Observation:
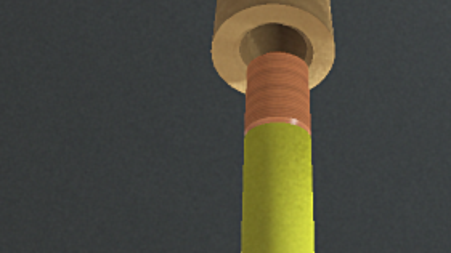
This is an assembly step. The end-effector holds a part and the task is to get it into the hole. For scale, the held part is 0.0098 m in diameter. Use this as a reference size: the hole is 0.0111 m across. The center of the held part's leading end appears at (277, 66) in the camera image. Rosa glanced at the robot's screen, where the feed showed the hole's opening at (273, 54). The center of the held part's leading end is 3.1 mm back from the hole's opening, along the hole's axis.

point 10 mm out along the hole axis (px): (273, 96)
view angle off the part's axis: 53 deg
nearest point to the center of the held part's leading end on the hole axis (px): (273, 66)
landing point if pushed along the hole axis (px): (277, 54)
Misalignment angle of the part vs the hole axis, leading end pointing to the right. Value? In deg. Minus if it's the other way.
0
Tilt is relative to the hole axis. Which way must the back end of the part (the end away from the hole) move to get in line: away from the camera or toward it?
Toward it
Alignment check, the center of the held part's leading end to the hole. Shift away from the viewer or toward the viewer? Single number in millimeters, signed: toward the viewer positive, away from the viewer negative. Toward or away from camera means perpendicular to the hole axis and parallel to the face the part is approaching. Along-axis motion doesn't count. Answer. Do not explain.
0.0
